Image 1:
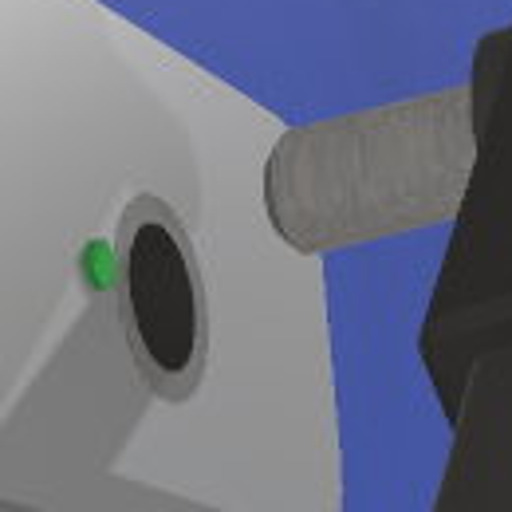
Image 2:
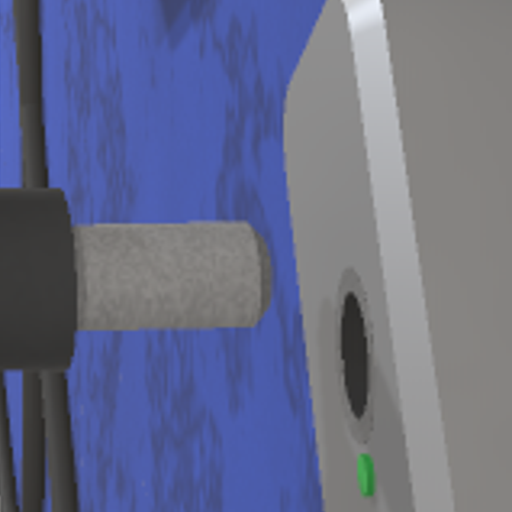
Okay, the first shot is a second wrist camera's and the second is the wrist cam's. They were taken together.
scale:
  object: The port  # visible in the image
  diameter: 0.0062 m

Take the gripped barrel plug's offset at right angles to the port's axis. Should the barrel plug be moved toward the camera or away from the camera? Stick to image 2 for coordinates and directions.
toward the camera
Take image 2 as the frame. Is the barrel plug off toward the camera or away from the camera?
away from the camera
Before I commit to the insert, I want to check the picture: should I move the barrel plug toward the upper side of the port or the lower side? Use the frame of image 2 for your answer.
Move it toward the lower side in the picture.
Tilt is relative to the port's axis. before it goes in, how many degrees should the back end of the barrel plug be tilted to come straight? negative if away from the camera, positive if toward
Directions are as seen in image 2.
-4°
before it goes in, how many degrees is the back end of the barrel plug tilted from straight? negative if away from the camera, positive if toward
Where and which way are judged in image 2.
+4°
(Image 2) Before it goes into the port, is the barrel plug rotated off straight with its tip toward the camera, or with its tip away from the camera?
It's rotated with its tip away from the camera.
